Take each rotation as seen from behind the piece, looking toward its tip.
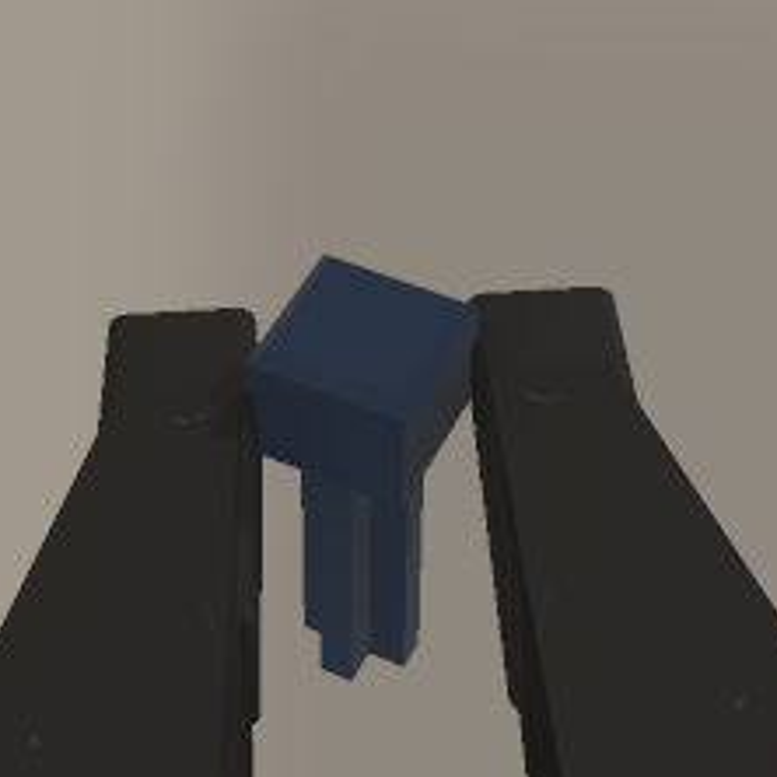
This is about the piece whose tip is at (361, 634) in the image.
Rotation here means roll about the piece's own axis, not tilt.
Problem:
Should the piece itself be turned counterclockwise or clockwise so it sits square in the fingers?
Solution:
counterclockwise
